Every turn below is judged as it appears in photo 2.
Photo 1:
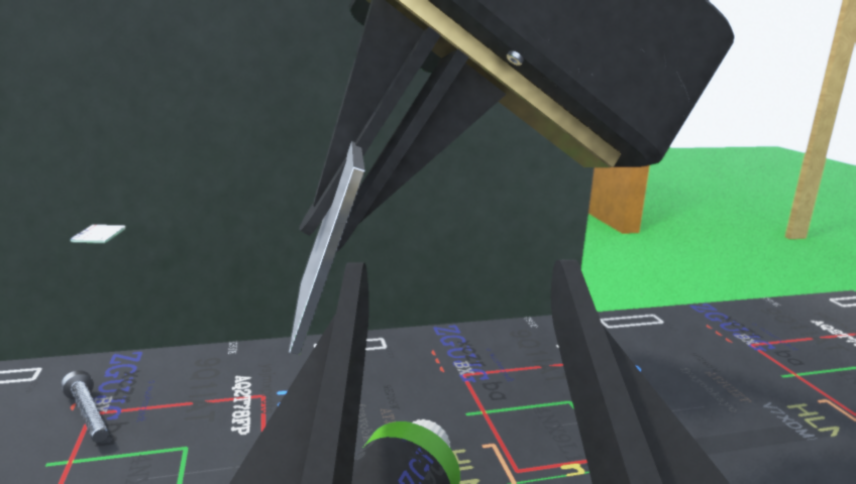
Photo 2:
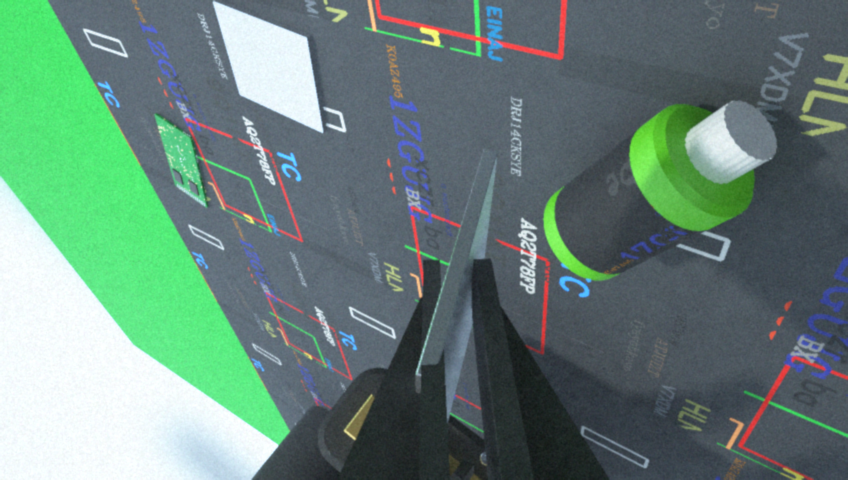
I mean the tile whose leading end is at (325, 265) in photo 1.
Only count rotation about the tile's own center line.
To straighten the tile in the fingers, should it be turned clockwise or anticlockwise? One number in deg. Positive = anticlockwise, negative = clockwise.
+15
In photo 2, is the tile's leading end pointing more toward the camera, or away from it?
Away
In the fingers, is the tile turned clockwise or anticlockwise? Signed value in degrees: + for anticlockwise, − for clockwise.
-15
